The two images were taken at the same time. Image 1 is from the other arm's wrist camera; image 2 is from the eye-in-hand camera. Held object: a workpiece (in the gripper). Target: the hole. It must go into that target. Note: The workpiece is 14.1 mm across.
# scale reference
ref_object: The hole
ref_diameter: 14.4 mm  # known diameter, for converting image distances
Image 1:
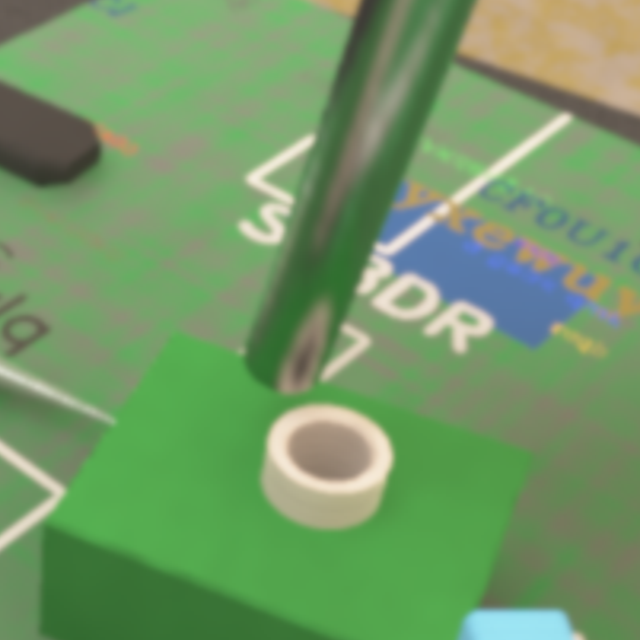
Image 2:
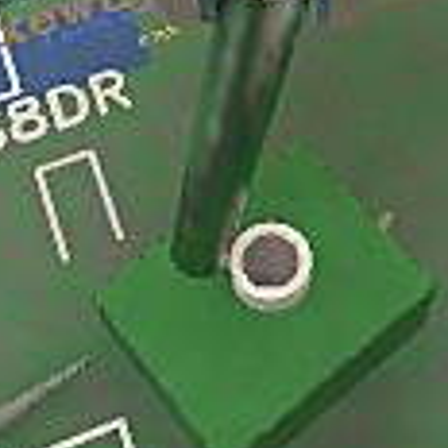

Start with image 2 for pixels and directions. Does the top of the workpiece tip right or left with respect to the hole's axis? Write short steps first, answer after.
Bottom at [199, 250]
50 mm back along its center line: [223, 153]
If it were straight, that would be at [178, 149]
The difference has a component of 44.5 px right
At about 5.05 px/mm, that's 44.5 / 5.05 = 8.8 mm
Its top leans asin(8.8 / 50) = 10° that way, so its bottom points left
Answer: right

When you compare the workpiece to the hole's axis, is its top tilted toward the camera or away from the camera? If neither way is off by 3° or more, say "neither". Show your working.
If it were straight, the workpiece would be seen about 24° from end-on
It's seen about 23° from end-on
Its top leans 24 - 23 = 1° toward the camera, so its bottom points away from the camera
Answer: neither

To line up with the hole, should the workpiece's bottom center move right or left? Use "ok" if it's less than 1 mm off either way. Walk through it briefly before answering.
Bottom at [199, 250], hole at [270, 259]
Gap along the axis ≈ 4.9 mm
Pushed straight in, it lands at [200, 258]
Its miss has a component of 69.0 px left
Scale that way ≈ 4.07 px/mm
Offset = 69.0 / 4.07 = 17.0 mm
Answer: right

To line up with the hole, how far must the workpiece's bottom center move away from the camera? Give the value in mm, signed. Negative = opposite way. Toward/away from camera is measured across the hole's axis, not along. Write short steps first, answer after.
Image 2: bottom at [199, 250], hole at [270, 259]
Image 1: bottom at [283, 360], hole at [330, 447]
Let g be the gap along the axis, d the offset away from image 2's camera, and s the offset to the right in image 2
s ≈ -17.0 mm
In image 2 it looks 3.2 mm out along the axis: 0.39 g + 0.92 d + 0.08 s = 3.2
In image 1 it looks 12.7 mm out along the axis: 0.72 g + 0.53 d - 0.45 s = 12.7
Solving: g = 4.9 mm, d = 2.9 mm
Answer: -2.9
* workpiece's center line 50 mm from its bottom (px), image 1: [365, 140]
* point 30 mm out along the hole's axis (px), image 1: [364, 307]
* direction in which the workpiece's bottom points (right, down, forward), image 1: [-0.09, 0.56, 0.82]
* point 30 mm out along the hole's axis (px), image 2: [267, 206]
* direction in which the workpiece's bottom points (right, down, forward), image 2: [-0.20, 0.53, 0.83]
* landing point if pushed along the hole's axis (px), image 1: [279, 381]
